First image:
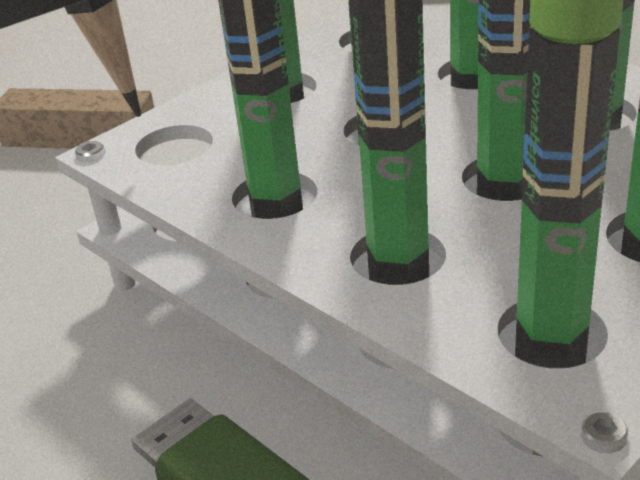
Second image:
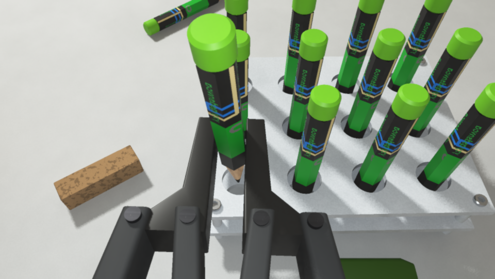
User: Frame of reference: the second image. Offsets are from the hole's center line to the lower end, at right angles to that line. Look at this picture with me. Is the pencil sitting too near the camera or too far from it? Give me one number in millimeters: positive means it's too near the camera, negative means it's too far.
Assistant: +7 mm
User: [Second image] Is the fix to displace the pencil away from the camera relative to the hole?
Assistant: Yes
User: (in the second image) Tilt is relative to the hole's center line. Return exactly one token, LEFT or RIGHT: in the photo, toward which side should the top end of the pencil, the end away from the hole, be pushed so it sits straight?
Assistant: RIGHT
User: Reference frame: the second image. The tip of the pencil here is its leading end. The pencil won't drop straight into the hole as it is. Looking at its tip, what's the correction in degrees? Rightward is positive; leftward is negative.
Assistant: -3.1°
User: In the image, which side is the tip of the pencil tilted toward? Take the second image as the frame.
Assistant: Right
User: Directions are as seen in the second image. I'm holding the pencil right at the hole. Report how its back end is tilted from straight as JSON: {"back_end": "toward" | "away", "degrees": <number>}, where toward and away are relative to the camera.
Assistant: {"back_end": "toward", "degrees": 8.4}
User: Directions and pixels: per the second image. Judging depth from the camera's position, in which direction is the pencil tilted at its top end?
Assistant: Toward the camera's position
